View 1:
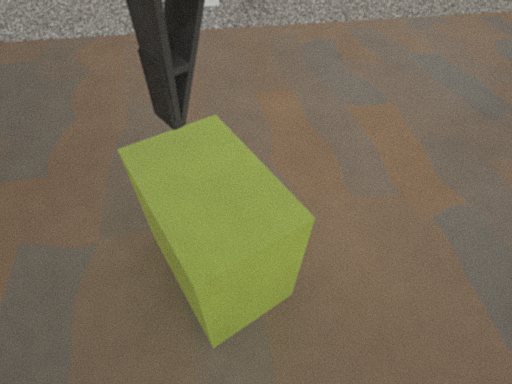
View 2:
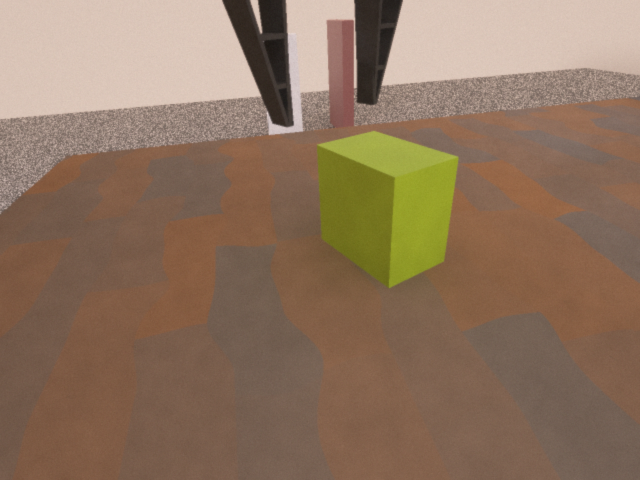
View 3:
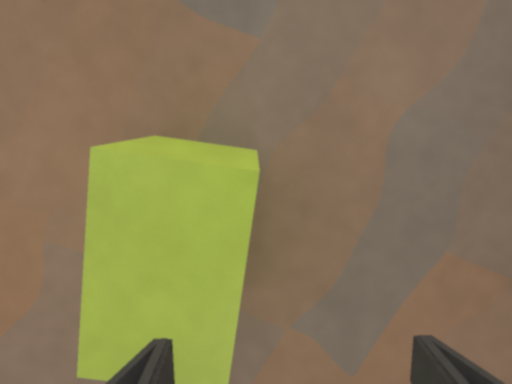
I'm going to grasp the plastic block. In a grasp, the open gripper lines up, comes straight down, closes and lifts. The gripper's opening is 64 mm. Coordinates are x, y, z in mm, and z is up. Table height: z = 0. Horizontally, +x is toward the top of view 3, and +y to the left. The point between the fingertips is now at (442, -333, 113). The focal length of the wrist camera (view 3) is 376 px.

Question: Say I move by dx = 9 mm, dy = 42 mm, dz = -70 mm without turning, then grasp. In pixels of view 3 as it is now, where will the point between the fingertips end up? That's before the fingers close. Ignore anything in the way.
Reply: (183, 243)

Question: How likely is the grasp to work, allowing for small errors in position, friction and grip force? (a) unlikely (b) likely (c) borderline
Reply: b
